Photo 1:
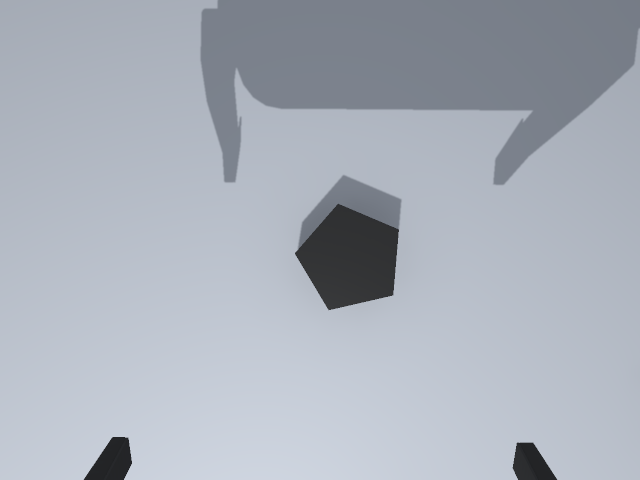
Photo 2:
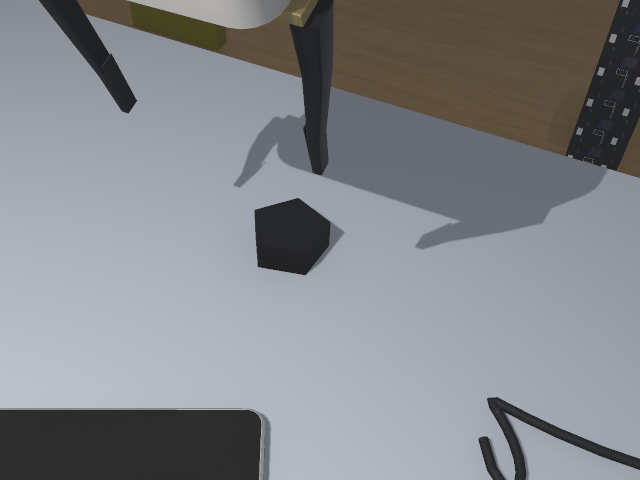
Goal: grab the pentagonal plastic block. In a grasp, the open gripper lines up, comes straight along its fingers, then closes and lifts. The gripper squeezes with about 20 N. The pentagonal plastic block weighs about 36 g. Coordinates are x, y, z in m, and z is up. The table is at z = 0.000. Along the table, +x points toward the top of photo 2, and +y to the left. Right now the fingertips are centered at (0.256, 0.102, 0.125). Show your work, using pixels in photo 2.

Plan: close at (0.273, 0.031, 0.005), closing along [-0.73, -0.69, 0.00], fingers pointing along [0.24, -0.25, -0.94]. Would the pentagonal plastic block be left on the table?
Open fingertips: (288, 229) and (405, 320)
Their height above the table: 0.005 m
Way in: a finger hits the pentagonal plastic block at (276, 218).
Answer: Yes
